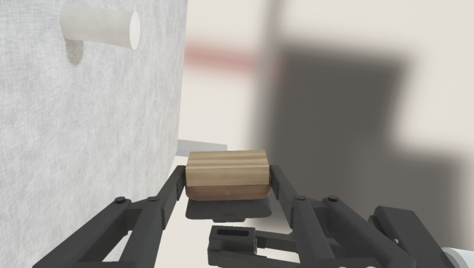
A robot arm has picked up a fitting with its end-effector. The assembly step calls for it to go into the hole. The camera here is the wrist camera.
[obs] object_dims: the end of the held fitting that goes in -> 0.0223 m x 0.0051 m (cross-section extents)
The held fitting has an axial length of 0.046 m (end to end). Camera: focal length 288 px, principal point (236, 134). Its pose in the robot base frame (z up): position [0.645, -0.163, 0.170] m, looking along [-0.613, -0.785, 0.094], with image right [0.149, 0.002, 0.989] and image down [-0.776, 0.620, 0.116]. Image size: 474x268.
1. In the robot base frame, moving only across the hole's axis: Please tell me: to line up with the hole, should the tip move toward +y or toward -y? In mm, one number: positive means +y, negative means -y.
-0.4
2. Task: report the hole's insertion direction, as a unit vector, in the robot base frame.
[-0.95, 0.27, 0.15]
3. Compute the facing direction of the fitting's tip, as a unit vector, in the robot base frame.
[-0.95, 0.27, 0.15]
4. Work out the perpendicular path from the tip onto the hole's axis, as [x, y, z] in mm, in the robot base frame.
[0.2, -0.4, 2.1]
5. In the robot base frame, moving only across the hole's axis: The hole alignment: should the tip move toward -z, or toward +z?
+z
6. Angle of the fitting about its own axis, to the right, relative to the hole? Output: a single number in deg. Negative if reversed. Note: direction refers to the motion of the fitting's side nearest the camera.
7
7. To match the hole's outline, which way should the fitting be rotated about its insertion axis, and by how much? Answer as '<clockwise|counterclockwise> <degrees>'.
clockwise 7
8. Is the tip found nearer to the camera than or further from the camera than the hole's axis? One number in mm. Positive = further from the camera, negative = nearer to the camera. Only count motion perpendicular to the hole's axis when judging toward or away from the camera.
-0.4
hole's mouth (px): (232, 232)
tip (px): (229, 220)
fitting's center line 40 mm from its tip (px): (227, 168)
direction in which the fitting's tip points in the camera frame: [0.01, 0.92, 0.38]
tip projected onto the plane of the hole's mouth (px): (229, 233)
